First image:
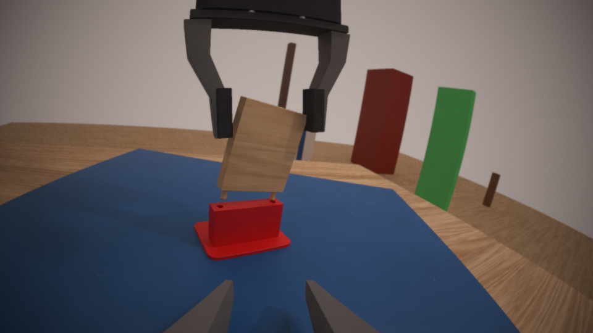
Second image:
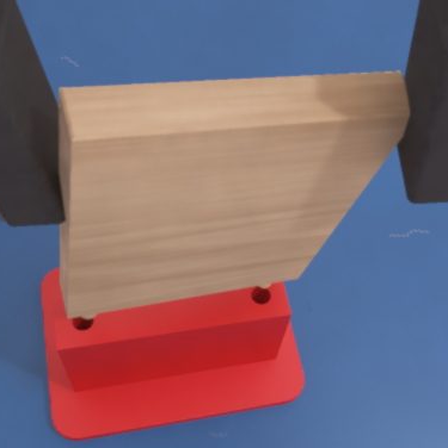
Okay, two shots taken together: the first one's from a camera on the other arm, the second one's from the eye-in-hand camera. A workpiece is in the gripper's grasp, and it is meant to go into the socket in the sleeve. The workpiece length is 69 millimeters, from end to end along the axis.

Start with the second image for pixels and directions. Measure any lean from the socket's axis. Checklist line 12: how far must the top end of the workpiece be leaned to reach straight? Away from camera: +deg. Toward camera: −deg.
3°
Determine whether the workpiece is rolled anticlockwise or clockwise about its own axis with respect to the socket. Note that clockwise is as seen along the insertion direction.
Anticlockwise
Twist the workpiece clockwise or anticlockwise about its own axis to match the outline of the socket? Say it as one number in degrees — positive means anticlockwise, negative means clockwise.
-5
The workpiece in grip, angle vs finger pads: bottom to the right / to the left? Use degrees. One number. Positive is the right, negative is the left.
-17
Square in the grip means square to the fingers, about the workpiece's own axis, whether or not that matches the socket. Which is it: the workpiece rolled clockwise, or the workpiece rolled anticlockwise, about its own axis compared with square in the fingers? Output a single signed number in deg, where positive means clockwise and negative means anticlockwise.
-14
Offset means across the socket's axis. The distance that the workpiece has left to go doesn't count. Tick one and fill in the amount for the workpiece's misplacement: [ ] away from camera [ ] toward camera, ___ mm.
Away from camera, 1.6 mm
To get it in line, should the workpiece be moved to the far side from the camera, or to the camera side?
To the camera side, 1.6 mm.
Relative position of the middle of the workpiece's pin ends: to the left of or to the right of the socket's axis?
Right
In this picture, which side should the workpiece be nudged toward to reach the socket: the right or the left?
It should be nudged toward the left.
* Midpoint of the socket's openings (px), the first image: (247, 204)
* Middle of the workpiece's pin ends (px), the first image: (248, 199)
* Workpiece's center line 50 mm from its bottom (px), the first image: (268, 132)
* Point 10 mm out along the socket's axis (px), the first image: (248, 191)
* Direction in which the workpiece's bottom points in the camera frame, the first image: [-0.31, 0.92, 0.22]
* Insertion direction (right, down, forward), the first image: [-0.16, 0.96, 0.25]
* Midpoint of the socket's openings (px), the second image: (174, 307)
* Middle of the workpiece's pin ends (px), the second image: (179, 295)
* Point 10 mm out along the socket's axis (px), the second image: (174, 288)
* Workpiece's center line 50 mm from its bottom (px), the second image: (226, 174)
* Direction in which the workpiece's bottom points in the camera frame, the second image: [-0.28, 0.39, 0.88]
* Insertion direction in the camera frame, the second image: [-0.13, 0.45, 0.89]
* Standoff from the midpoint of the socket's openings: 3.1 mm
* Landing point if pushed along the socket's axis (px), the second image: (179, 301)
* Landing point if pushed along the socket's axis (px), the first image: (248, 203)
